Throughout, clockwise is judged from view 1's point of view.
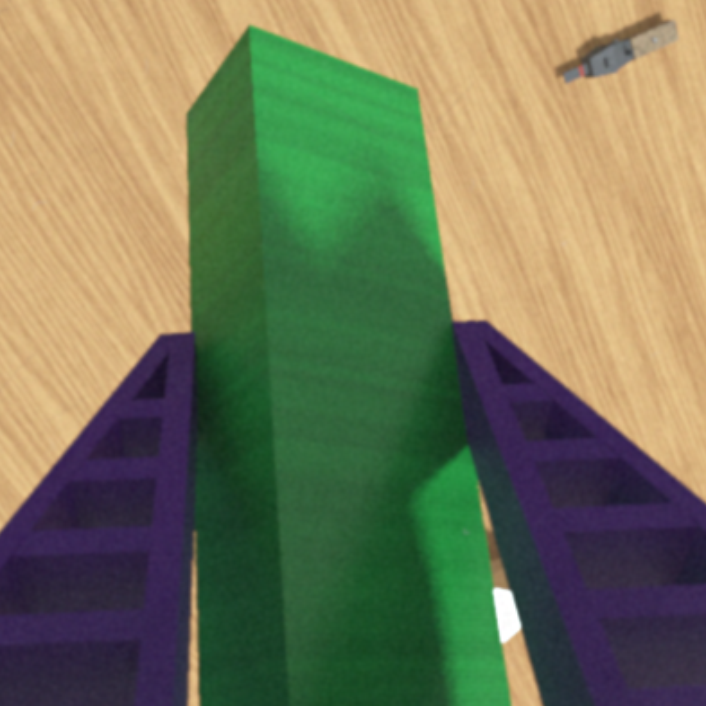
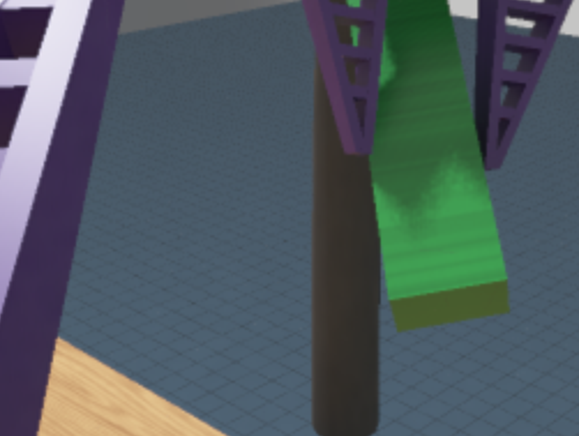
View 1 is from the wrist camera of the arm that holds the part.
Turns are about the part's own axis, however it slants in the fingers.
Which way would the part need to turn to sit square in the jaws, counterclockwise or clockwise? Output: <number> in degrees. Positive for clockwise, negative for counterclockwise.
-30
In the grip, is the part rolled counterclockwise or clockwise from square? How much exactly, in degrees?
30 deg clockwise
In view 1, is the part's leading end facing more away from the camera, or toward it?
Away
